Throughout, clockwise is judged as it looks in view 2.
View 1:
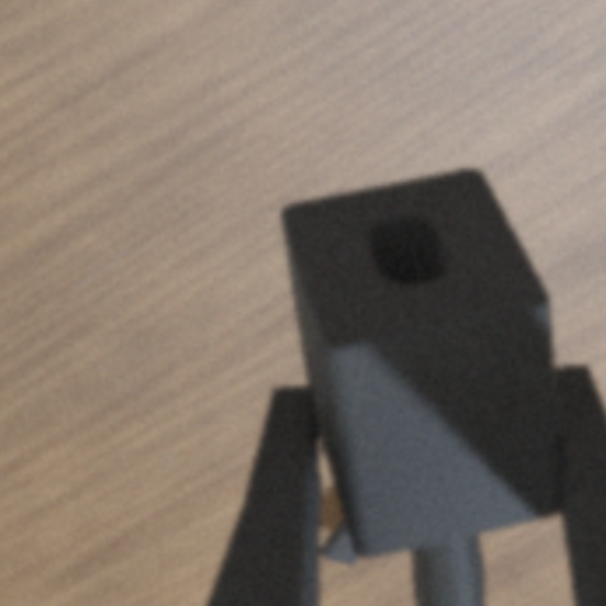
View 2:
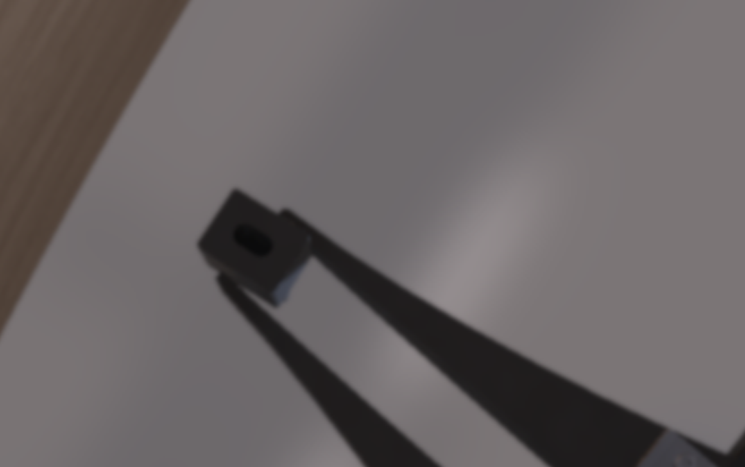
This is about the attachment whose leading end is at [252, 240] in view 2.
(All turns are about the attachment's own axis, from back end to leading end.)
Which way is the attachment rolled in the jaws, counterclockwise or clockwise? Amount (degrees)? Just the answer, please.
Counterclockwise, 11°

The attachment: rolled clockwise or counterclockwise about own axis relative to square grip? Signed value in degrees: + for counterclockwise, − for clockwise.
+11
